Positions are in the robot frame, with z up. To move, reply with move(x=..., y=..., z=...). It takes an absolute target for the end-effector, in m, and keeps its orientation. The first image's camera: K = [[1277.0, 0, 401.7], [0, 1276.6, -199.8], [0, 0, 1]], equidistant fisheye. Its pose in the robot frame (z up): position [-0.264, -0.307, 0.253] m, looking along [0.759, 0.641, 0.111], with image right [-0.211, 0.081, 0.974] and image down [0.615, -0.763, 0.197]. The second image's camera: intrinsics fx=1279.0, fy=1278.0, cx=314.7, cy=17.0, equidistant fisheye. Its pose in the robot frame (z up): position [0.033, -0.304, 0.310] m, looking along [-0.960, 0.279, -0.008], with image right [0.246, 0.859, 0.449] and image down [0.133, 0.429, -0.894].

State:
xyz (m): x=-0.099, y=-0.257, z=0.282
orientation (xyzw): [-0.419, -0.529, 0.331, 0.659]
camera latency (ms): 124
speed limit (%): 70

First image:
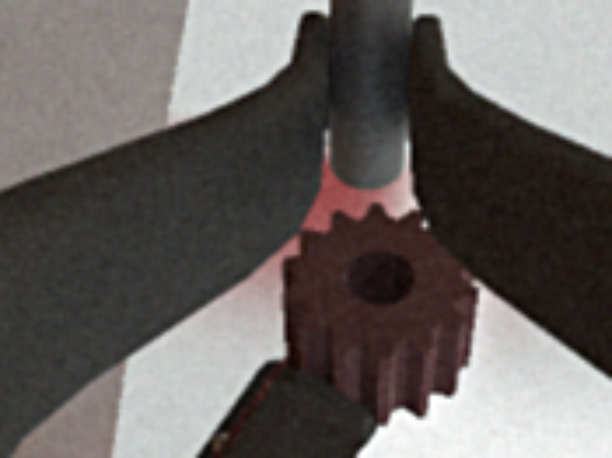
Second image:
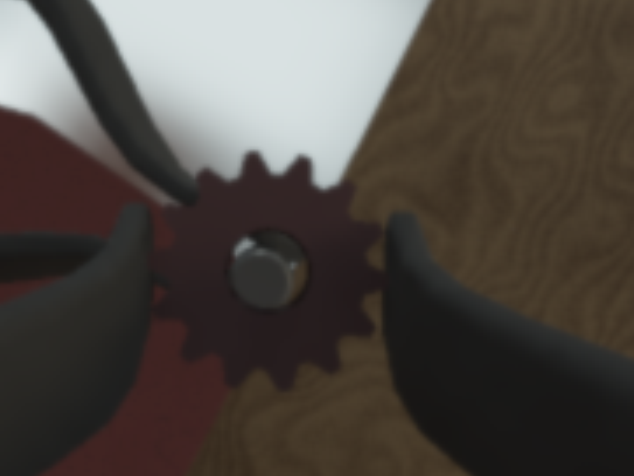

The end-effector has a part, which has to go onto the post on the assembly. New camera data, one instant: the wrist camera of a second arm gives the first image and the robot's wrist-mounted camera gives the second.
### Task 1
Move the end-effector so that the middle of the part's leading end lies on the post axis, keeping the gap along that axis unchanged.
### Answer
move(x=-0.099, y=-0.257, z=0.280)

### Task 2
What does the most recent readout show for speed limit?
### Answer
70%

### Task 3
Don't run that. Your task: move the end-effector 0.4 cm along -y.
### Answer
move(x=-0.099, y=-0.261, z=0.282)
